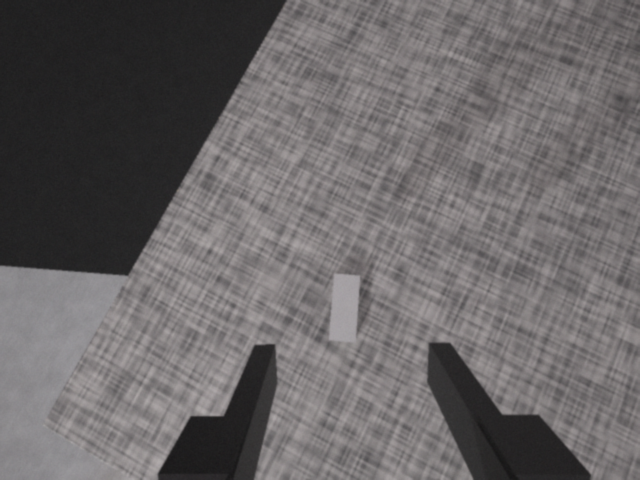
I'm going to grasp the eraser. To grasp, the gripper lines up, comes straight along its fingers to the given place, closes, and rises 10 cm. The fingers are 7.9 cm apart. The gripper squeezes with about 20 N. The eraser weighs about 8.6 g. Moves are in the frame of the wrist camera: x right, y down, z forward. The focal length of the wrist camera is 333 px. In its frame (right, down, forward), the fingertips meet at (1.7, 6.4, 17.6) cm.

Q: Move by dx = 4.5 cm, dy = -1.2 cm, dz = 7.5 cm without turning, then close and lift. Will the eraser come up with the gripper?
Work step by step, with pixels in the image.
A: Open fingertips: (348, 309) and (454, 307)
Their height above the table: 1.0 cm
Way in: a finger hits the eraser at (336, 324).
Answer: No.

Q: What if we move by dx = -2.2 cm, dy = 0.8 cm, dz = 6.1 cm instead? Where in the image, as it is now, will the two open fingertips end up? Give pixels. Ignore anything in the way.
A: (256, 342) and (367, 340)

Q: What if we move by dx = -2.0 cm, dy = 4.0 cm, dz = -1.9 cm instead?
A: (229, 461) and (397, 461)
